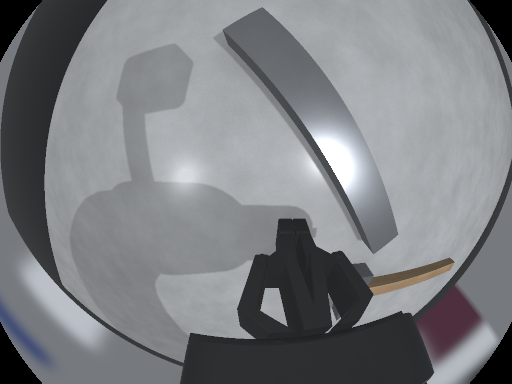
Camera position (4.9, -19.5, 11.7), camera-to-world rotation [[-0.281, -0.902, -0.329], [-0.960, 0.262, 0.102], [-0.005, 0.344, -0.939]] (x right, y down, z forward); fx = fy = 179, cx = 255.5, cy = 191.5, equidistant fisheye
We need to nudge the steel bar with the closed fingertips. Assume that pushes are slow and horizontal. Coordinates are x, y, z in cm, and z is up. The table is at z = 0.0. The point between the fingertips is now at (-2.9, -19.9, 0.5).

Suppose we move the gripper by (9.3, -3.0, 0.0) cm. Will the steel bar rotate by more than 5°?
Yes
